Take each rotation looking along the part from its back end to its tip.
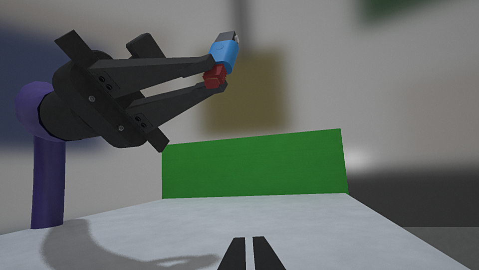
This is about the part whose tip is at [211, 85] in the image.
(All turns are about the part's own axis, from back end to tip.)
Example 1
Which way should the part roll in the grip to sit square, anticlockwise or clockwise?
Clockwise

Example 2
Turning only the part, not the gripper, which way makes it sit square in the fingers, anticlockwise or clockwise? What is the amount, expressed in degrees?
12° clockwise
